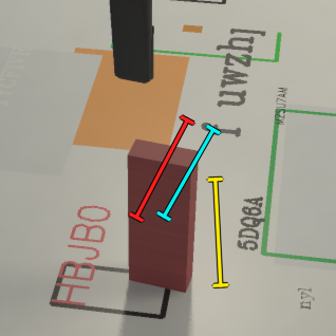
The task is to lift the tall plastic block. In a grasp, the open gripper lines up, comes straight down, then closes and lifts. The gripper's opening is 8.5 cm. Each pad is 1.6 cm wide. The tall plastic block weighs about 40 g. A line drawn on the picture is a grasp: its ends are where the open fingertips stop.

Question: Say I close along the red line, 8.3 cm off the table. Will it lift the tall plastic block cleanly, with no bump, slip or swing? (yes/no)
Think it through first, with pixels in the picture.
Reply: Open fingertips: (136, 217) and (187, 120)
Way in: clear.
The fingers overlap it by 0.8 cm from their tips.
Width at the pads: 1.4 cm
Once gripped, the pads press on it head-on.
Weight: about 40 g
Center of mass: (161, 219), 0.0 cm horizontally from the middle of where it's gripped
The pads can hold that.
Answer: yes
